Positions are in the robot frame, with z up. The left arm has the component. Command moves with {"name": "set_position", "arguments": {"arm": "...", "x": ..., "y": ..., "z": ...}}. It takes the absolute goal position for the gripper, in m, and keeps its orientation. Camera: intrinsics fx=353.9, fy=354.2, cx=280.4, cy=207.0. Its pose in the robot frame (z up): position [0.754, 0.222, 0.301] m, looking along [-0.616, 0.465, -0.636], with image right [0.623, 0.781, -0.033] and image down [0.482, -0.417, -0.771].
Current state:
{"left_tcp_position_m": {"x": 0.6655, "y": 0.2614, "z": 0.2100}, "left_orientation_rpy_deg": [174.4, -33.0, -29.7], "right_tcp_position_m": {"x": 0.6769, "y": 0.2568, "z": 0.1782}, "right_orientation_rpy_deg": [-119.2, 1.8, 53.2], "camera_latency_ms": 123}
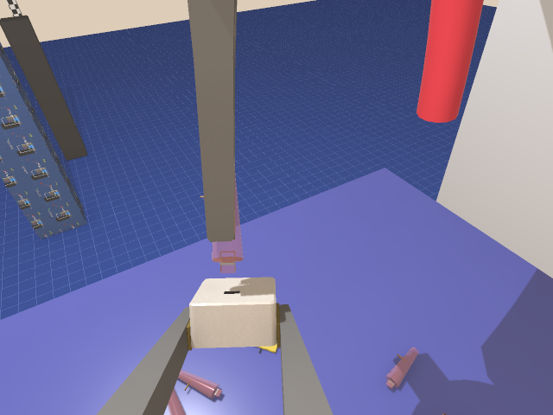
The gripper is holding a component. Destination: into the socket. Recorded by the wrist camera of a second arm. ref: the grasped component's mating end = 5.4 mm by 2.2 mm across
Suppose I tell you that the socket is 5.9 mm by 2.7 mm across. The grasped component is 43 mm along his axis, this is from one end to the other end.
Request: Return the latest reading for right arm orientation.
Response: [-119.2, 1.8, 53.2]
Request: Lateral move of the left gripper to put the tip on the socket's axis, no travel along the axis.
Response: {"name": "set_position", "arguments": {"arm": "left", "x": 0.6665, "y": 0.2621, "z": 0.2102}}
